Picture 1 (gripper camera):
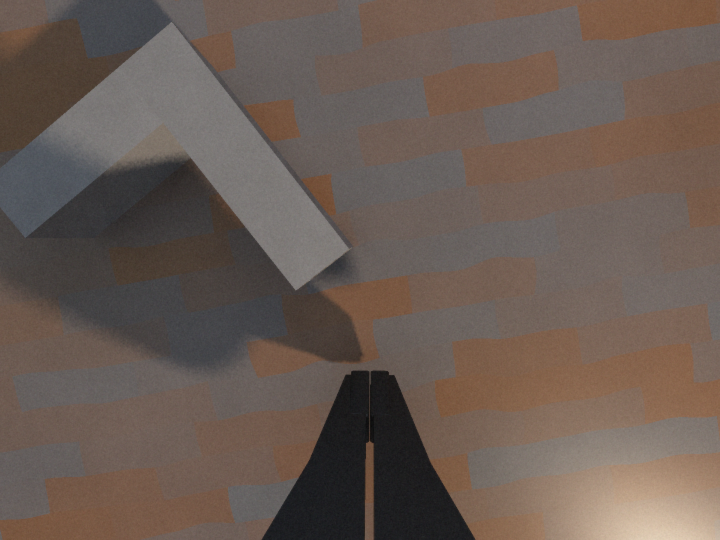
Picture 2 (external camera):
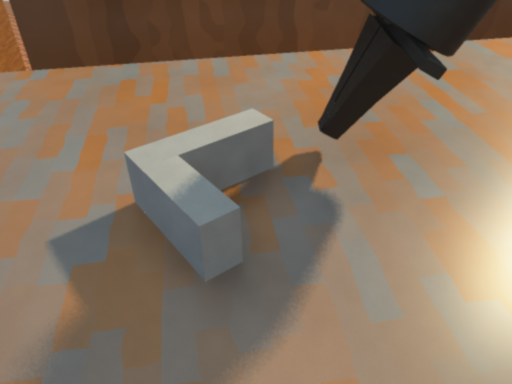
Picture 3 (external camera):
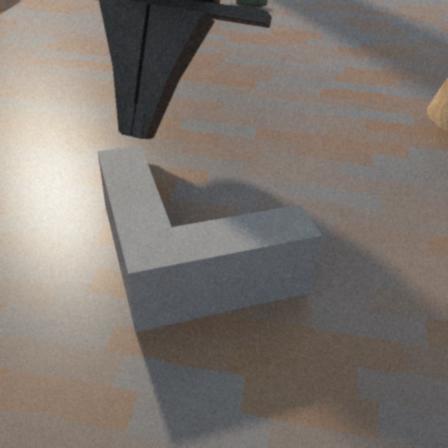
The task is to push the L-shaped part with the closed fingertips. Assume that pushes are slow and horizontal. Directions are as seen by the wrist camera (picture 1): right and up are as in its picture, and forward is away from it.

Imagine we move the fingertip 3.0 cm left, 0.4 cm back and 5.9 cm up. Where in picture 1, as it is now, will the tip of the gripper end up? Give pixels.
[279, 207]

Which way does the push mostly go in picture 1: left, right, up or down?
up

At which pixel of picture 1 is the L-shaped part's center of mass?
[192, 165]

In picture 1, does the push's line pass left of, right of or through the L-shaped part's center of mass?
Right of it

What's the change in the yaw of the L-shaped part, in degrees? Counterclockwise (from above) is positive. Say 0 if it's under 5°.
11
